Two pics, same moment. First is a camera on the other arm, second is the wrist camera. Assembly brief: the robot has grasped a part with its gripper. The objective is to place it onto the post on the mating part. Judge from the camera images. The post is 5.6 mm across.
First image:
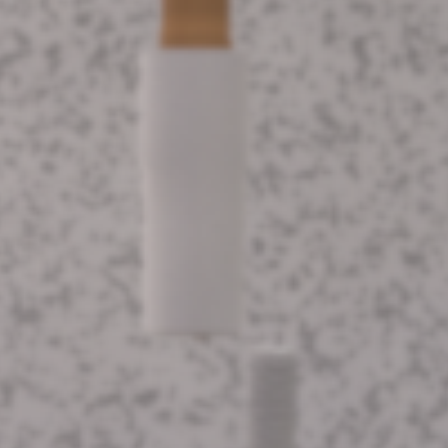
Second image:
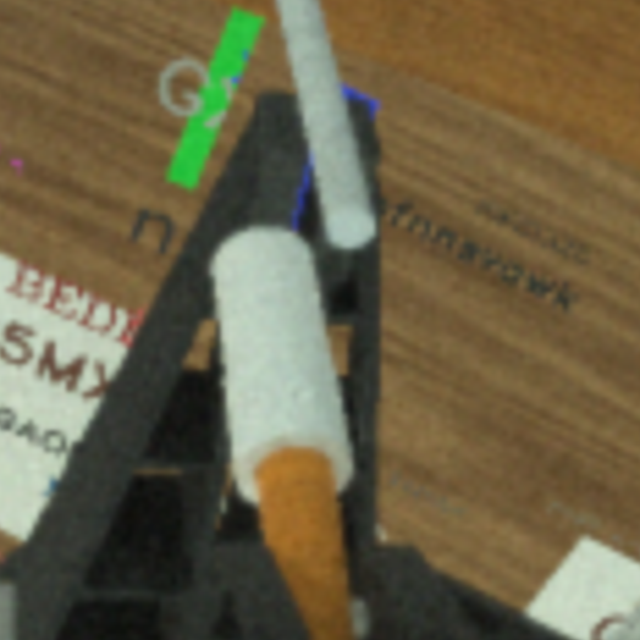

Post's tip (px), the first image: [275, 349]
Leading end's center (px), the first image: [192, 330]
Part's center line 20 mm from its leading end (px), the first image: [195, 152]
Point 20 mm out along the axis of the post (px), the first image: [278, 177]
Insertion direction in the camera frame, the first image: [0.00, 0.98, 0.22]
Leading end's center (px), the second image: [262, 263]
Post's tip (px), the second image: [351, 229]
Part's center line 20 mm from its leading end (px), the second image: [282, 391]
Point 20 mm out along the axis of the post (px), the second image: [378, 354]
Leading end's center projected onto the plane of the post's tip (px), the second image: [259, 248]
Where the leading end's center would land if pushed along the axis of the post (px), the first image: [192, 353]
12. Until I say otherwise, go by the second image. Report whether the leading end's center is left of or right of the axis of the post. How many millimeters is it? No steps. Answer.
11 mm left
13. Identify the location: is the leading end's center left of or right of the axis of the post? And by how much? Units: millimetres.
11 mm left
